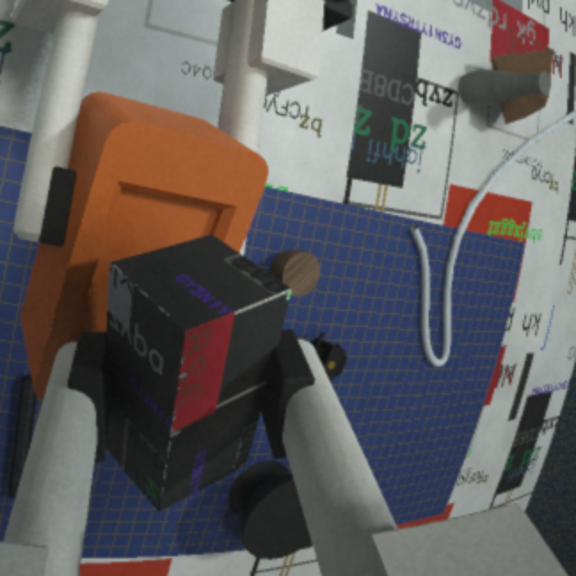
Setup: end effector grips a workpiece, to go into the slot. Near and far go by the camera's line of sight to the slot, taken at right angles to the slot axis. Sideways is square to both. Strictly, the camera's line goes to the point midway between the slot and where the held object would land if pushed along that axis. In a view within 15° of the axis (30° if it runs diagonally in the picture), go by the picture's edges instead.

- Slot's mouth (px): (142, 301)
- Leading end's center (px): (153, 346)
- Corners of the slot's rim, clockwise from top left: (123, 191), (226, 212), (158, 389), (64, 381)
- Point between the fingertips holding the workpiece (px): (186, 370)
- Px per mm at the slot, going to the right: 4.4
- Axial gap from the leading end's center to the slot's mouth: 16 mm
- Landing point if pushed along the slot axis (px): (132, 306)
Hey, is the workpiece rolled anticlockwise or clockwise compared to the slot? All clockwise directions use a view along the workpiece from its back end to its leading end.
Anticlockwise
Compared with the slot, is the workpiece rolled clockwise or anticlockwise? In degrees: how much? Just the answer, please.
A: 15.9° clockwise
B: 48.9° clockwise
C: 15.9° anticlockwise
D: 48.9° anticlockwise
C
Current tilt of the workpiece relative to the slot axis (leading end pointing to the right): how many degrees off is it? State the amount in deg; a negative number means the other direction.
-13.7
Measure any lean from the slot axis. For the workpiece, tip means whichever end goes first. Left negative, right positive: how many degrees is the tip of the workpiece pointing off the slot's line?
-13.7°
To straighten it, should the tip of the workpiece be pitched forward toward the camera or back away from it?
The tip should be pitched back away from the camera.
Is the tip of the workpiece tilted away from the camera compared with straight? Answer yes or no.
no
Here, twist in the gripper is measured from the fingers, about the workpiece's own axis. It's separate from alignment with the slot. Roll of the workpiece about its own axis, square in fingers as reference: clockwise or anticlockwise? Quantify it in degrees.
Clockwise, 5.3°
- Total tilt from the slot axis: 18.0°
